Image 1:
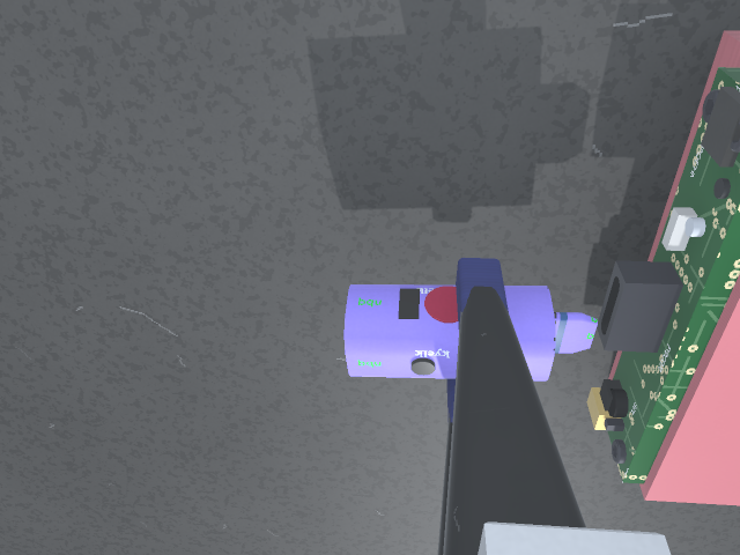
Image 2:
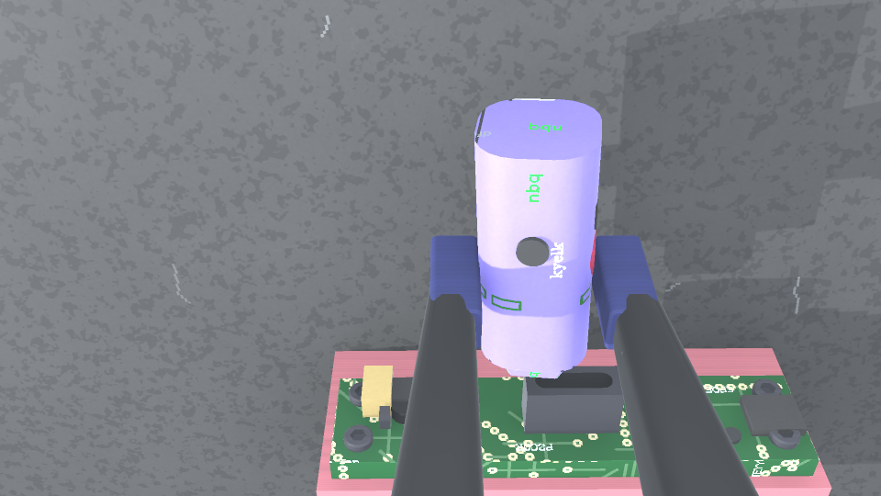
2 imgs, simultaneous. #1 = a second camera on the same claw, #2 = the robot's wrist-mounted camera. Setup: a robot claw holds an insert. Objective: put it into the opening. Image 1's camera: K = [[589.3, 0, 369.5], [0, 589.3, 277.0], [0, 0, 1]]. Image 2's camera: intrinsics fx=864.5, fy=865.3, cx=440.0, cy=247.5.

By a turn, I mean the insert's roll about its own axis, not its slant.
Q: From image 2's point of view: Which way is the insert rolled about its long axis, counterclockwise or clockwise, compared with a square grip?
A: Clockwise
